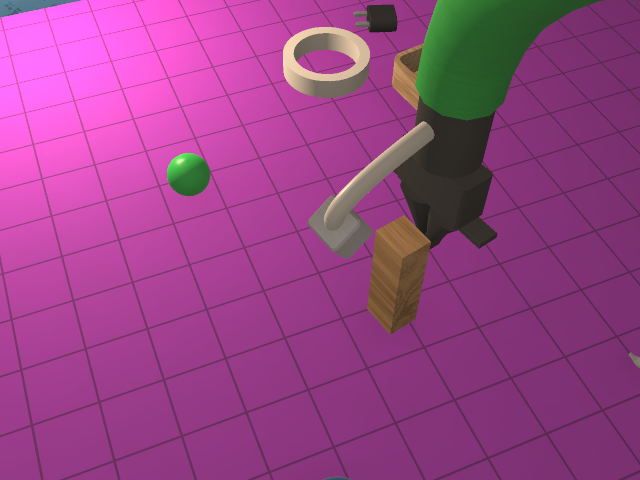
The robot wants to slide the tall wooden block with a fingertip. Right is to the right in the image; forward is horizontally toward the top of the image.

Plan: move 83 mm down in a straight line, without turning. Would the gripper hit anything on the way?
Yes.
